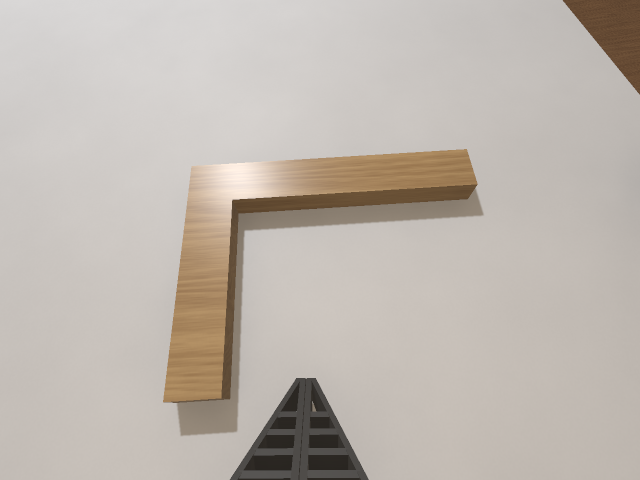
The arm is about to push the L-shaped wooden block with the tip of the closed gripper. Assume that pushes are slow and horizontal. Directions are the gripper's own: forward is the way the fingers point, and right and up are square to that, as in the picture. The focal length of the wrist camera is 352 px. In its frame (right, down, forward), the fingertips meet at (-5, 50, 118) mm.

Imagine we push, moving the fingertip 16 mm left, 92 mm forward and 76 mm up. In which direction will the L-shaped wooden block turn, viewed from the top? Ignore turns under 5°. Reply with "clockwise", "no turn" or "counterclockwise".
no turn

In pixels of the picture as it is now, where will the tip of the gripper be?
(276, 120)

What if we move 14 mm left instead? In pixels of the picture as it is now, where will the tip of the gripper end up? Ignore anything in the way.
(263, 388)
